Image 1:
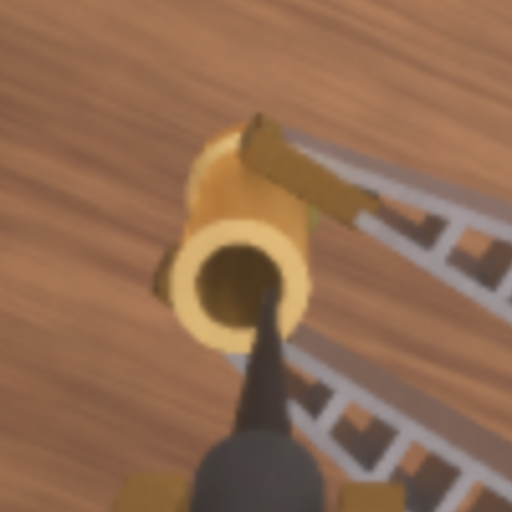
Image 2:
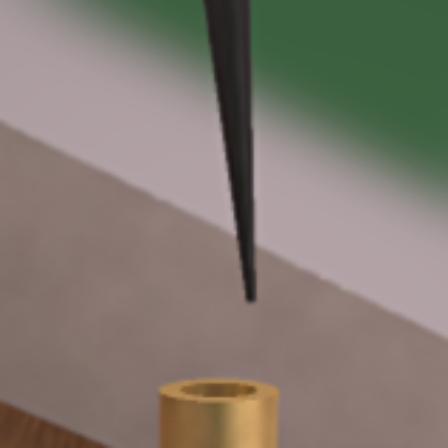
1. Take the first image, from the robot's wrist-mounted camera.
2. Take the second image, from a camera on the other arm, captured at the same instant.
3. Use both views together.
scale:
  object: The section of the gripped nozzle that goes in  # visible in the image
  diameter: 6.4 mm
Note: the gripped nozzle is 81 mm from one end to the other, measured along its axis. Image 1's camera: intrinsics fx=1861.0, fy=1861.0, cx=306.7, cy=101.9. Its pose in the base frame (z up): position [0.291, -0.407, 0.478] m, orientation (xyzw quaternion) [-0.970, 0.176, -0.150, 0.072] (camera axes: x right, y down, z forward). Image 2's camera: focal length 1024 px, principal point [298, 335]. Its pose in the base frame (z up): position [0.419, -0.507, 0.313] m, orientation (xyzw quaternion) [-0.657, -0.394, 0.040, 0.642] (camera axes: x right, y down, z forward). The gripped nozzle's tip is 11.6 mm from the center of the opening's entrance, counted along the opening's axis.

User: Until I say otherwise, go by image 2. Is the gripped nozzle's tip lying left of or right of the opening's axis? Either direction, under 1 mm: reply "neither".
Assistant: right
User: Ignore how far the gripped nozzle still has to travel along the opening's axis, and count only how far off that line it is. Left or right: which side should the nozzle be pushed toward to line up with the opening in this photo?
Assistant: left
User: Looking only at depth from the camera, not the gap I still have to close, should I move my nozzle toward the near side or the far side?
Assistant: Toward the far side.
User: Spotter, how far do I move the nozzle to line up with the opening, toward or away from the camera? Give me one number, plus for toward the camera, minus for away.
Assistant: -2.0 mm
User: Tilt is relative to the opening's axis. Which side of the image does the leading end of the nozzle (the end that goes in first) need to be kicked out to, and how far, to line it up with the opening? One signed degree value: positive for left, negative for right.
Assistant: 5.5°
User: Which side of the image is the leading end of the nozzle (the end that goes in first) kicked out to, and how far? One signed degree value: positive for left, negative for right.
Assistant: -5.5°
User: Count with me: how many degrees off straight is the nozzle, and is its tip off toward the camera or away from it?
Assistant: 3.4 degrees, away from the camera.
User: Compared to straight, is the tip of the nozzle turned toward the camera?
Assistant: No
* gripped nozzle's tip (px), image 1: [269, 292]
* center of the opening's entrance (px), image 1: [239, 286]
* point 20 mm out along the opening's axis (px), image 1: [231, 338]
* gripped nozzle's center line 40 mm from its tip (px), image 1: [260, 470]
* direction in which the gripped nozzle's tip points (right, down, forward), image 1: [0.00, -0.27, 0.96]
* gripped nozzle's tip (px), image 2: [251, 301]
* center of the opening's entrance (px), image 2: [219, 389]
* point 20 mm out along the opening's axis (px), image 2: [220, 232]
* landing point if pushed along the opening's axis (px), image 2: [249, 393]
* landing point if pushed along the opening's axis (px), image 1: [272, 264]
